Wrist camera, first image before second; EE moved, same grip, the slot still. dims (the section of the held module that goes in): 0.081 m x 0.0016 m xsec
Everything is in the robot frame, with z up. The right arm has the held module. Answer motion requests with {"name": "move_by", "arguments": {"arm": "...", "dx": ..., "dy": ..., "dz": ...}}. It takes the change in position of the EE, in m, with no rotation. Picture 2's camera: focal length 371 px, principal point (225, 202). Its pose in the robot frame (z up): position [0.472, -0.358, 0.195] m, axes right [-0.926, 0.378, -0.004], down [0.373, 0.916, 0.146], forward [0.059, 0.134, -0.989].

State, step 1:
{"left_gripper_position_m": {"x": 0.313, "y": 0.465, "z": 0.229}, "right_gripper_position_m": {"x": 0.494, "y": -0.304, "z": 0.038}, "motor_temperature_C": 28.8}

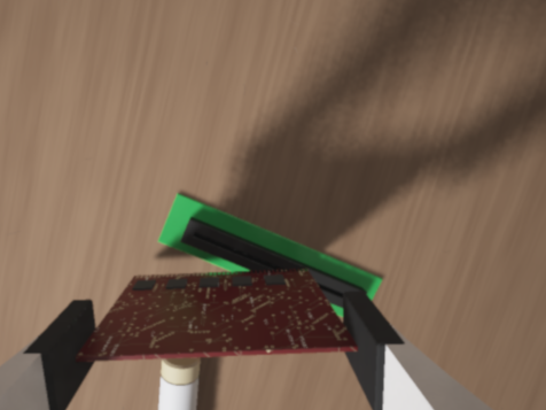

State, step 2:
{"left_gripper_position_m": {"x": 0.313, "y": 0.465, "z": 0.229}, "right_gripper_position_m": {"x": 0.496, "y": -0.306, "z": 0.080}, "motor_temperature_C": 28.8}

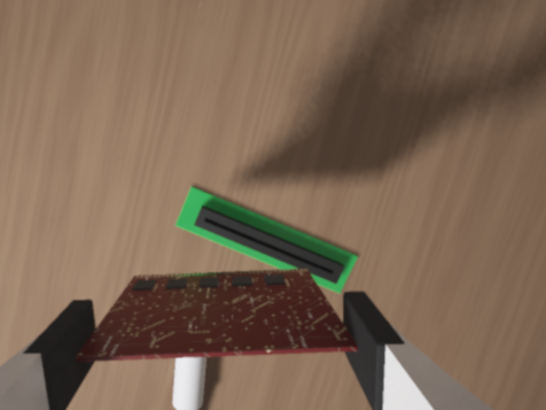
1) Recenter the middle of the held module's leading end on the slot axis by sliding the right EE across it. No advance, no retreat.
{"name": "move_by", "arguments": {"arm": "right", "dx": -0.026, "dy": 0.009, "dz": 0.000}}
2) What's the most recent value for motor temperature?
28.8 C
